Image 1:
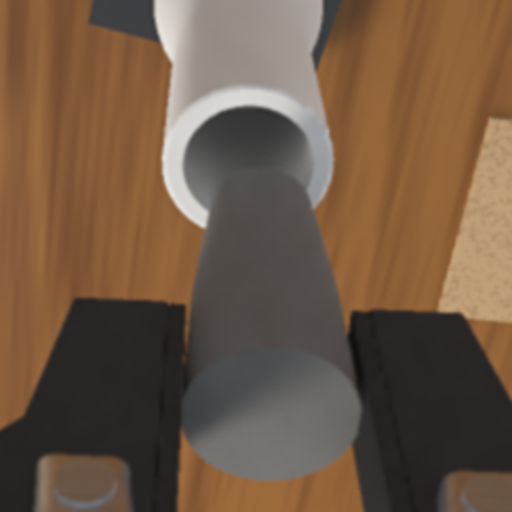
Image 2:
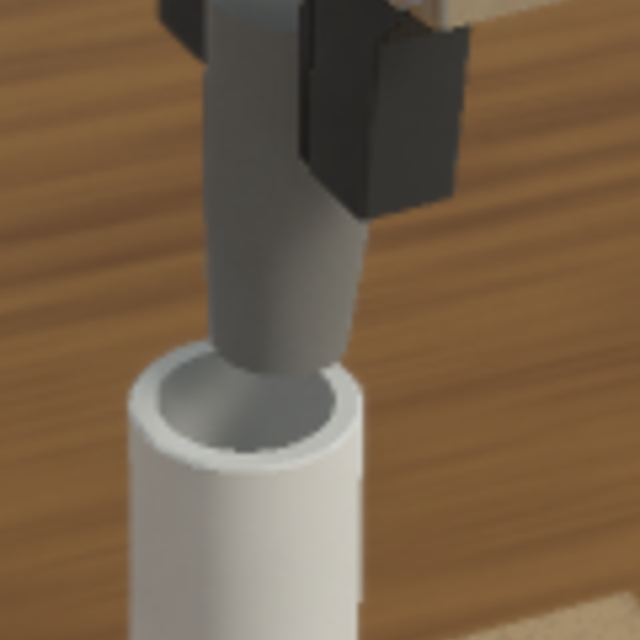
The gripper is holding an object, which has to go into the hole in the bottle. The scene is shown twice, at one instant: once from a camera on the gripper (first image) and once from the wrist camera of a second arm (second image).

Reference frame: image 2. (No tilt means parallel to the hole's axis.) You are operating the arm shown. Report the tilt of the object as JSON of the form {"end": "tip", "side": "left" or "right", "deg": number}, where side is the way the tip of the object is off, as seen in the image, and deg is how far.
{"end": "tip", "side": "left", "deg": 3}

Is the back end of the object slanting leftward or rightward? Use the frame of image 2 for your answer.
It slants rightward.

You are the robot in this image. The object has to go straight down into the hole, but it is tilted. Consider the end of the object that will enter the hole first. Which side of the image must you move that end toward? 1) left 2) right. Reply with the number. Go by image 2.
2

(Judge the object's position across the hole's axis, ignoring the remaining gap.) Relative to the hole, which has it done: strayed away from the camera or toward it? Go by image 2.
away

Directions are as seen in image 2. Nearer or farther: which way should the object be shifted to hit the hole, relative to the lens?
Nearer

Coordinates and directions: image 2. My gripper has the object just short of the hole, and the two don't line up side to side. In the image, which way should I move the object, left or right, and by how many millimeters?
Left, 2.8 mm

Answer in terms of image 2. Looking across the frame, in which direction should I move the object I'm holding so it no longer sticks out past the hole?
To the left.

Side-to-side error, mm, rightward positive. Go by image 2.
2.8 mm
